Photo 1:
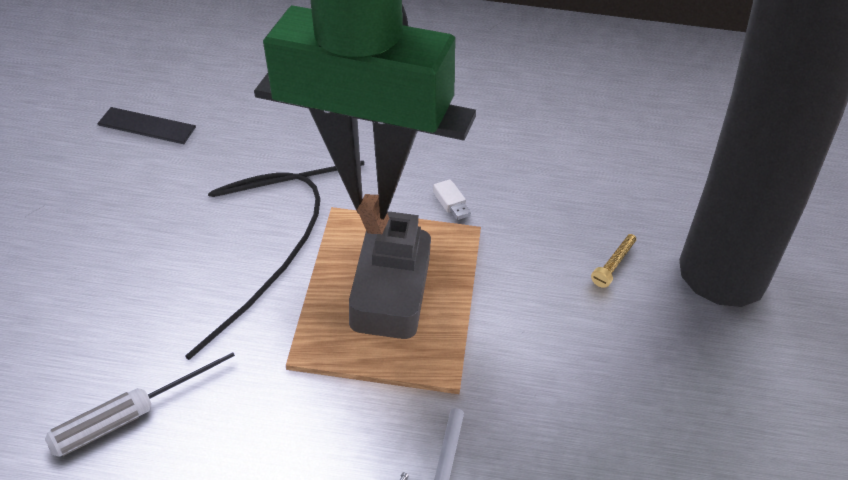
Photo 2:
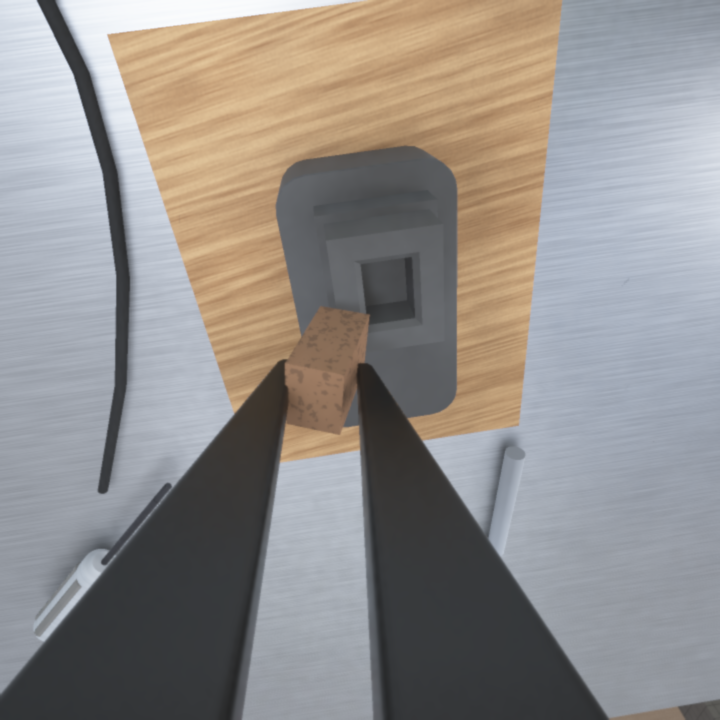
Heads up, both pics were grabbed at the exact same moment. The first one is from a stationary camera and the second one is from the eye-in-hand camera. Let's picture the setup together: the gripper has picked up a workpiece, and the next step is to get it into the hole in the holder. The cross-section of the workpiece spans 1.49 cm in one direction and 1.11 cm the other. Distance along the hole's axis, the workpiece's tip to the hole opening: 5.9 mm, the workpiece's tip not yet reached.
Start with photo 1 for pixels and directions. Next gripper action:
Tilt the workpiece's tail end 18° right and 2° closer to the camera, pivoting on its leading end. Twist it 11° counterclockwise, as seen from its tail end. Shift the workpiece 13.1 mm right and 4.8 mm farther from the camera. Then push it straight in.
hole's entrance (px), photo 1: (397, 227)
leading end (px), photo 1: (378, 226)
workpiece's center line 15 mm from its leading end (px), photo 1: (371, 210)
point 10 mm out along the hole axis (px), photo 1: (397, 217)
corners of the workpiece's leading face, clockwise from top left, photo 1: (374, 217), (389, 218), (382, 234), (367, 233)
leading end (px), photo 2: (342, 338)
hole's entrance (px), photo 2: (389, 294)
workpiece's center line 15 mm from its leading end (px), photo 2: (324, 376)
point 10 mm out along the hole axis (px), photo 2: (397, 313)
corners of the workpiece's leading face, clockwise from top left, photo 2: (320, 305), (369, 314), (363, 369), (318, 360)
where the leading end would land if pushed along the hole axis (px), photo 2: (341, 326)
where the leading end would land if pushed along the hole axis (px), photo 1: (378, 232)
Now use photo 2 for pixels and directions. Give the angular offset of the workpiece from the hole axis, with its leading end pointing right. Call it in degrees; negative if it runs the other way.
18
